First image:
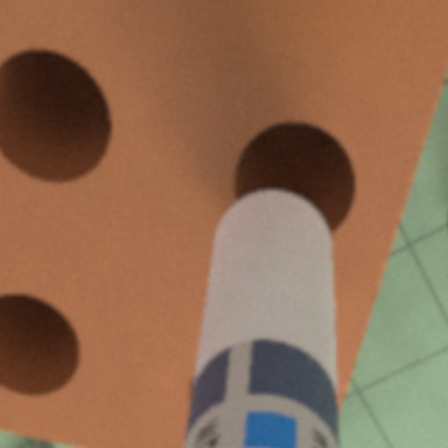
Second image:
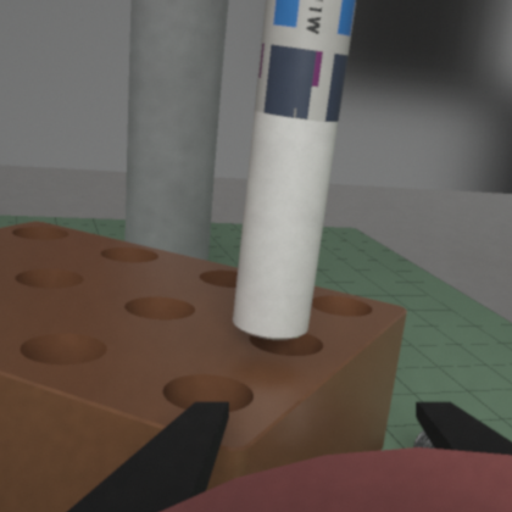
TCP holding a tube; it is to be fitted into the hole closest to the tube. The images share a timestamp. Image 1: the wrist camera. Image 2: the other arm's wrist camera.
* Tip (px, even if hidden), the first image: (273, 248)
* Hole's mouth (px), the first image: (294, 186)
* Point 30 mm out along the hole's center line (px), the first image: (289, 246)
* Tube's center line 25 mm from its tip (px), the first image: (270, 303)
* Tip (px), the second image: (270, 326)
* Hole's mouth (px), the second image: (286, 341)
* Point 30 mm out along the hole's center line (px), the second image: (296, 252)
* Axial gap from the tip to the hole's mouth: 7.7 mm
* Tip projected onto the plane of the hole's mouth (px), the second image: (267, 349)
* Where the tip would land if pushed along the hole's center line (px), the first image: (274, 233)
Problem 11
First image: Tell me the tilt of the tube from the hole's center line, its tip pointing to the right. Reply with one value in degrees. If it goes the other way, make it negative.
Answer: -1
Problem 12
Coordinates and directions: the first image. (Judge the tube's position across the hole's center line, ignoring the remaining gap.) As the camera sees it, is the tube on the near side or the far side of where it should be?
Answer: the far side
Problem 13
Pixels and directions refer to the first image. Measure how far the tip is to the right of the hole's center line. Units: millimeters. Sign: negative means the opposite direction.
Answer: -3.1
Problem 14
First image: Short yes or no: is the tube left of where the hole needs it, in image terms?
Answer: Yes
